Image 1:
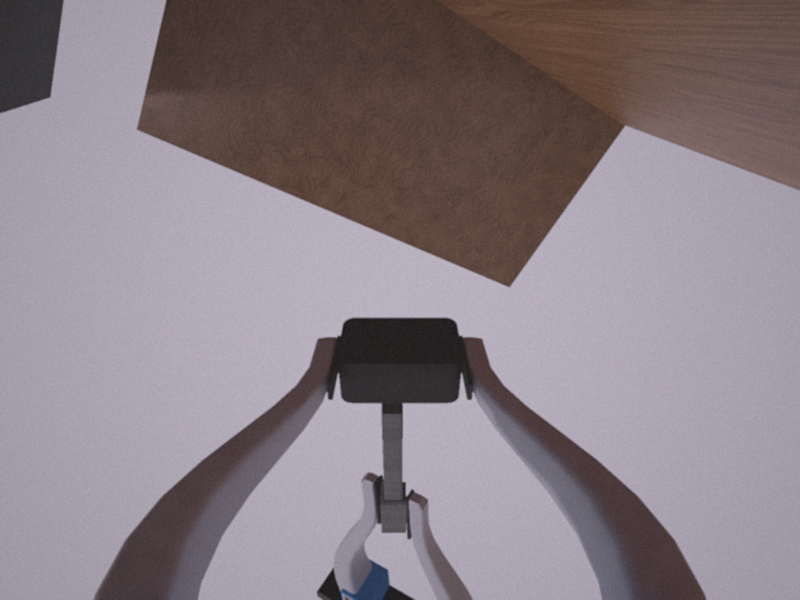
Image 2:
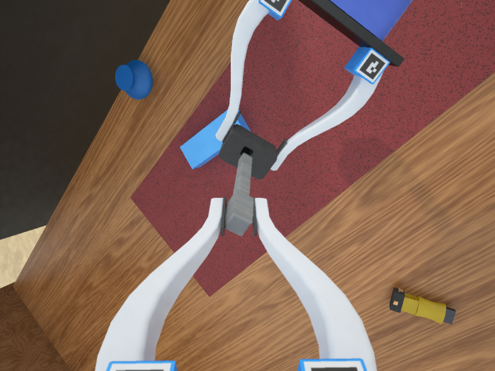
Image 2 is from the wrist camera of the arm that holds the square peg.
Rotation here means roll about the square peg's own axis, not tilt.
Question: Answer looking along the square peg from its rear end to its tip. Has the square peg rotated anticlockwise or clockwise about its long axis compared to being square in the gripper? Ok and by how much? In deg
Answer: 30° clockwise

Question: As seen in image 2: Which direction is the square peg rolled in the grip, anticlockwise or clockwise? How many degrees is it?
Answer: 30° clockwise

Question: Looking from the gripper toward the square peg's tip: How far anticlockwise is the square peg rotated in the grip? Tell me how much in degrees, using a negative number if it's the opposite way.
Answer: -30
